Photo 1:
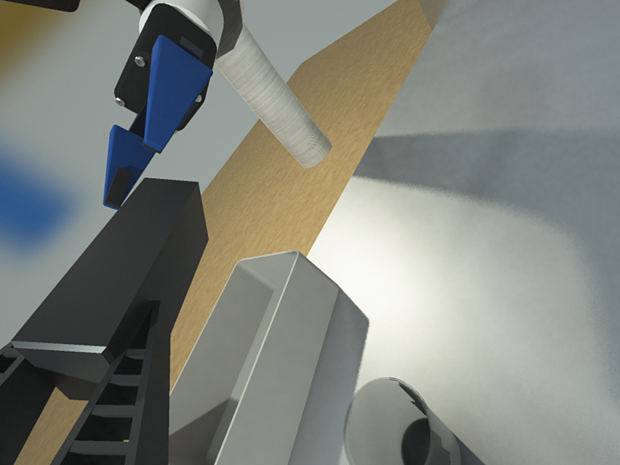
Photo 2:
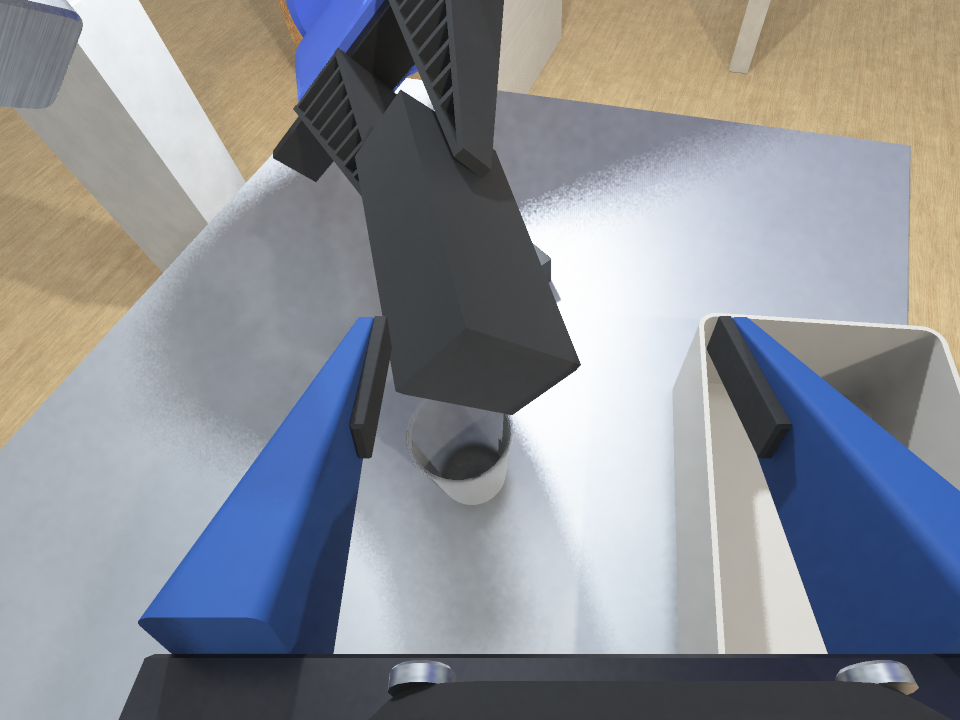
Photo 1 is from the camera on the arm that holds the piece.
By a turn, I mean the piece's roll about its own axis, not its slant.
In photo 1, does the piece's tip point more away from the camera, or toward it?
away
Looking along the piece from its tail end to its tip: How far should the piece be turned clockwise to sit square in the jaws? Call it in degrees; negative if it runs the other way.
-6
